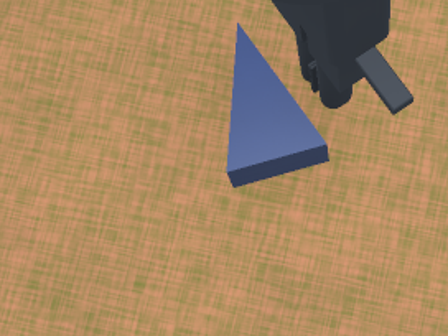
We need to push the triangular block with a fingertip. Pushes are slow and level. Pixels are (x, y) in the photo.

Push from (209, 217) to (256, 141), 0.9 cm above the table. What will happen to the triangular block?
It slides along with almost no turn.
